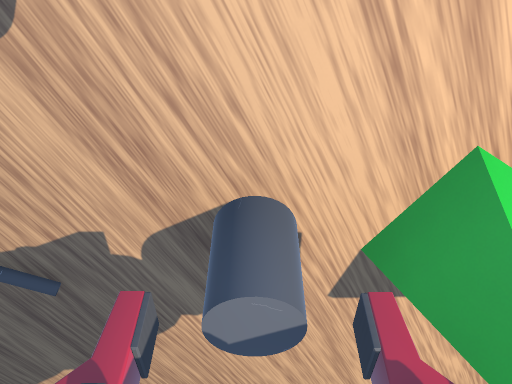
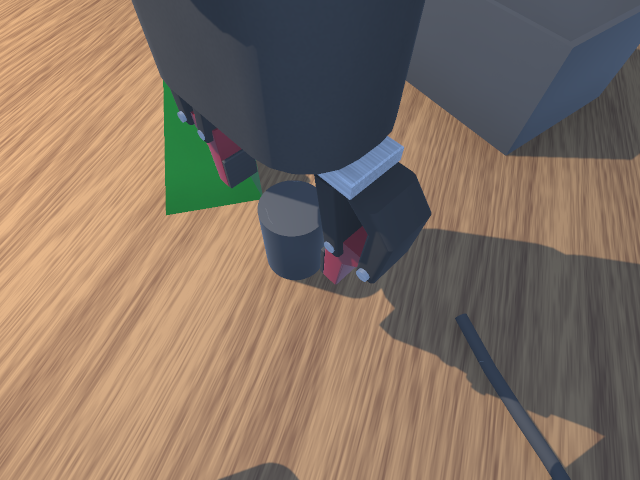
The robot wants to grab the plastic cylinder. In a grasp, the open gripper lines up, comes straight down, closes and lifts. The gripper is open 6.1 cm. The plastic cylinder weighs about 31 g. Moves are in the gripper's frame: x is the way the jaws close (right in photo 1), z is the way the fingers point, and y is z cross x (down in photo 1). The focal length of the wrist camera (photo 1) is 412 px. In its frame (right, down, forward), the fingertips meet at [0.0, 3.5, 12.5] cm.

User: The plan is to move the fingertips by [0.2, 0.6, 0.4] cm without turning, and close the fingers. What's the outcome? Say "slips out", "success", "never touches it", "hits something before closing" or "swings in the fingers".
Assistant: success

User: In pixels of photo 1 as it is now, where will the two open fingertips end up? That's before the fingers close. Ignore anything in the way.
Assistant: [168, 307] and [358, 307]

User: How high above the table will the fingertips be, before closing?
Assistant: 3.5 cm
